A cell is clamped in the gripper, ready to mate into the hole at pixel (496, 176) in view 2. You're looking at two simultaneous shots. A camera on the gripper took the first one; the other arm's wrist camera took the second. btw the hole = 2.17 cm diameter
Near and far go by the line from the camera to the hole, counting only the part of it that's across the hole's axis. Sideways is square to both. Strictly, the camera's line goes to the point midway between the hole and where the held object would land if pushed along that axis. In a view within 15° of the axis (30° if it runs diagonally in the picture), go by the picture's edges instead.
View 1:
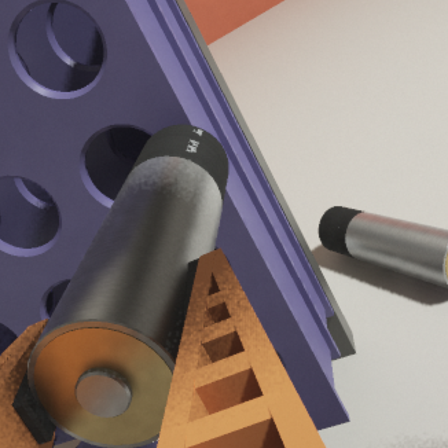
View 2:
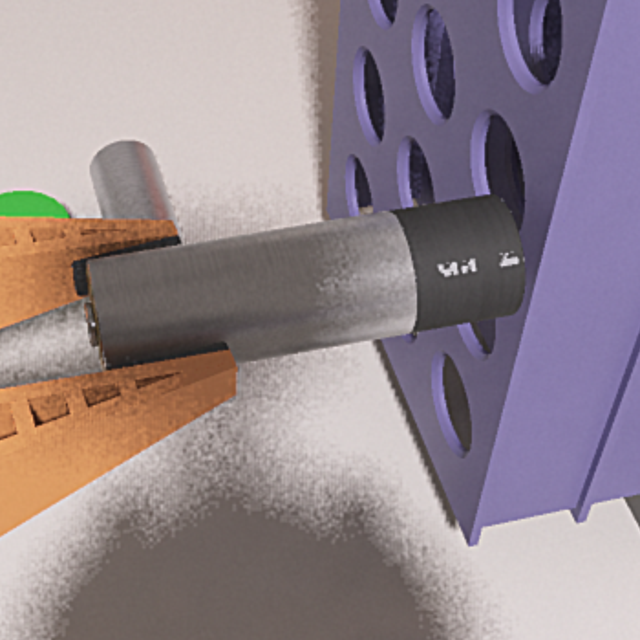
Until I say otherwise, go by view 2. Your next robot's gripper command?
Shift the cell 13.6 mm up in the image and 7.8 mm away from the camera. Then push it straight in.

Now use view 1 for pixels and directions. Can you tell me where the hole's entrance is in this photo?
[126, 169]

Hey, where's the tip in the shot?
[184, 165]

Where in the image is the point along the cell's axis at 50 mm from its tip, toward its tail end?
[138, 294]

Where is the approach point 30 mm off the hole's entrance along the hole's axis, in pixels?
[92, 230]

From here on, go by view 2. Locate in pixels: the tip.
[501, 254]

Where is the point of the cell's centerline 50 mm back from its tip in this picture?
[215, 303]

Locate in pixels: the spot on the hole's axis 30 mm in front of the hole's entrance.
[334, 203]

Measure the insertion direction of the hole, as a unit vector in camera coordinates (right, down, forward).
[0.98, -0.17, 0.14]

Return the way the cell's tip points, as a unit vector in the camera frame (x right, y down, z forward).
[0.98, -0.16, 0.13]

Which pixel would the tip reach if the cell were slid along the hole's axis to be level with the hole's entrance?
[527, 249]

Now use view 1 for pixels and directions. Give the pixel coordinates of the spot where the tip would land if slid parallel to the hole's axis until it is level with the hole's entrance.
[187, 158]

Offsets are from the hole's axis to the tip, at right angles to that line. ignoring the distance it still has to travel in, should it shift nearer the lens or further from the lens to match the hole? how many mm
further from the lens, 9.5 mm

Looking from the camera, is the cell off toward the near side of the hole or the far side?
Near side
